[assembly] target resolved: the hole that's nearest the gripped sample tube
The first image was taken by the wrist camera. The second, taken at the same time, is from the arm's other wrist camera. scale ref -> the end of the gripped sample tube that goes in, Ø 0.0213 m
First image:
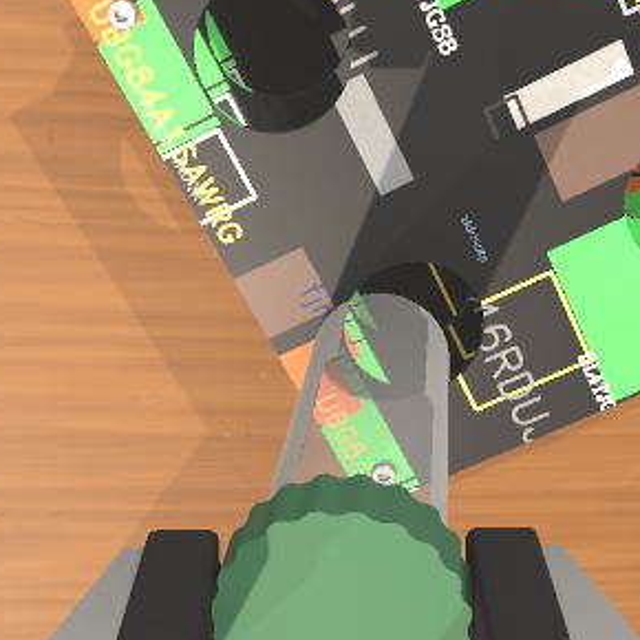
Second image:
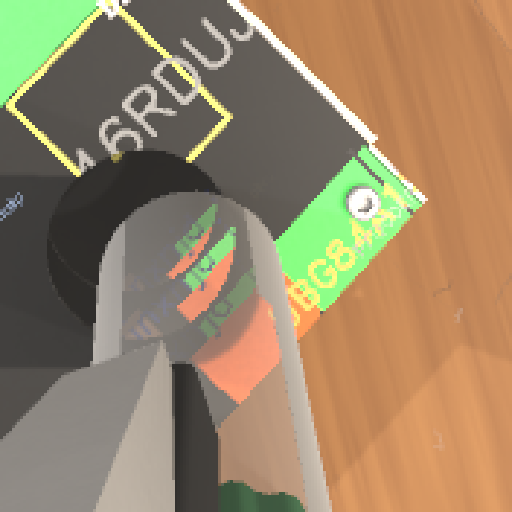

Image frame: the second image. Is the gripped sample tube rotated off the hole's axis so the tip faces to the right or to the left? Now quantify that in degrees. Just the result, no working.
5 degrees right
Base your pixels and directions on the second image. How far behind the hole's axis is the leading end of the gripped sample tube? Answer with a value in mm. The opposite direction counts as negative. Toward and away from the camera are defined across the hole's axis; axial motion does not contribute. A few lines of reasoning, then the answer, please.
The second image: tip at (190, 278), hole at (141, 245)
The first image: tip at (380, 356), hole at (414, 328)
Let g be the gap along the axis, d the offset away from the second image's camera, and s the offset to the right in the second image
s ≈ 4.4 mm
In the second image it looks 5.0 mm out along the axis: 0.26 g + 0.97 d - 0.04 s = 5.0
In the first image it looks 3.7 mm out along the axis: 0.42 g - 0.17 d + 0.89 s = 3.7
Solving: g = 1.5 mm, d = 4.9 mm
Answer: +4.9
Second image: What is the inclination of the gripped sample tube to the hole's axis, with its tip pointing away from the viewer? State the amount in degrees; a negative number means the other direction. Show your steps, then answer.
Tip at (190, 278)
20 mm back along its center line: (195, 353)
If it were straight, that would be at (208, 332)
The difference has a component of 16.8 px away from the viewer
At about 9.7 px/mm, that's 16.8 / 9.7 = 1.7 mm
Its back end leans asin(1.7 / 20) = 5° that way, so its tip points toward the viewer
Answer: -5
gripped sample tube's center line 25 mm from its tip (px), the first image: (371, 418)
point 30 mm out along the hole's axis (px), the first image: (425, 420)
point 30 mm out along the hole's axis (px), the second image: (160, 324)
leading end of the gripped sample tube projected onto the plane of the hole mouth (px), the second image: (189, 275)
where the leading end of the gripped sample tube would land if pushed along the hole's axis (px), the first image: (380, 353)
